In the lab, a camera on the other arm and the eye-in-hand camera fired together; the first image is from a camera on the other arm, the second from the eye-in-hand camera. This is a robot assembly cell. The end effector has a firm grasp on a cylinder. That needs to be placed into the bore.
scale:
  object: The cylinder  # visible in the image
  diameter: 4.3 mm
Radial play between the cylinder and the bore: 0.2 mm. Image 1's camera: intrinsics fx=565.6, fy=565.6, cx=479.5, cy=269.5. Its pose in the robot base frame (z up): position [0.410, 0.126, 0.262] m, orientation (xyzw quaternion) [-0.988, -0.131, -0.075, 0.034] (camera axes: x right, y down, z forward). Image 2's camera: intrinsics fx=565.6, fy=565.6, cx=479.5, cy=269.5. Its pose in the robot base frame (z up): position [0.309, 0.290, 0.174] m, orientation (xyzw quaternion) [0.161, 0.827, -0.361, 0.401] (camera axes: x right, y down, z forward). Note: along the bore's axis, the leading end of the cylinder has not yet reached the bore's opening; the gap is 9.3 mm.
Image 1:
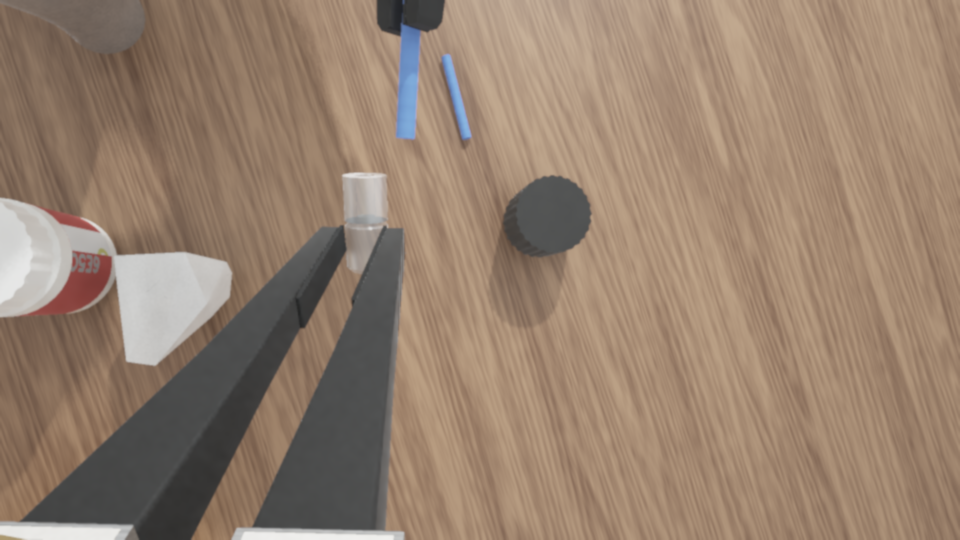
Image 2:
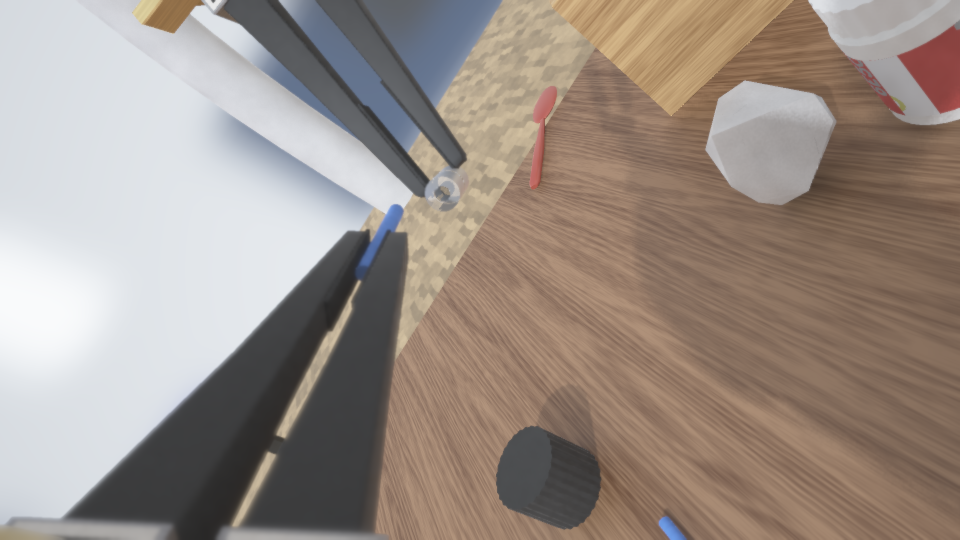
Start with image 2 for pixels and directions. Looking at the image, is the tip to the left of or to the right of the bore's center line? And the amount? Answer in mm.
12 mm left
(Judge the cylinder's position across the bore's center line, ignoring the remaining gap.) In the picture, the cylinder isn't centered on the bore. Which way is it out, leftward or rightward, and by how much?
Leftward, 12 mm
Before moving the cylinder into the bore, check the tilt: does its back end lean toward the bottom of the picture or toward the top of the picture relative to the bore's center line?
down
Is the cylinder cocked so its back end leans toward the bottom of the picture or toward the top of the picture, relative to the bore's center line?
down
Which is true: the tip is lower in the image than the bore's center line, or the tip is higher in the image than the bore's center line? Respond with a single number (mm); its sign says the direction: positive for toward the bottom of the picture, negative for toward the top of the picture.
3
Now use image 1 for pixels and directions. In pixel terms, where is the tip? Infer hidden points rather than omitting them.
(405, 138)
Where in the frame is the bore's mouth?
(364, 175)
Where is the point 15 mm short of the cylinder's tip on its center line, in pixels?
(408, 70)
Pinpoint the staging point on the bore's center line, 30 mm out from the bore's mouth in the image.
(359, 43)
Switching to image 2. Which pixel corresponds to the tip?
(396, 210)
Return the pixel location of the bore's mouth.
(442, 194)
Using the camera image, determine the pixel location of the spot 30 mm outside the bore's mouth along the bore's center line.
(423, 217)
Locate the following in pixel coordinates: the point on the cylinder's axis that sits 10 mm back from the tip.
(389, 224)
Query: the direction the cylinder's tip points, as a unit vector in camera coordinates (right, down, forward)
[0.05, -0.45, 0.89]
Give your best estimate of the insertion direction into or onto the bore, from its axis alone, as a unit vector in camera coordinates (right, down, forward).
[0.10, -0.32, 0.94]
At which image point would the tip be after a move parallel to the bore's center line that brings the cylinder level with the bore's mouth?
(403, 204)
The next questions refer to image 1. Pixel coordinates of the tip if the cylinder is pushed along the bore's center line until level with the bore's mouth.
(406, 178)
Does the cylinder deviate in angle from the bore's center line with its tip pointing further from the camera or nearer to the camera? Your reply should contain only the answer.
nearer
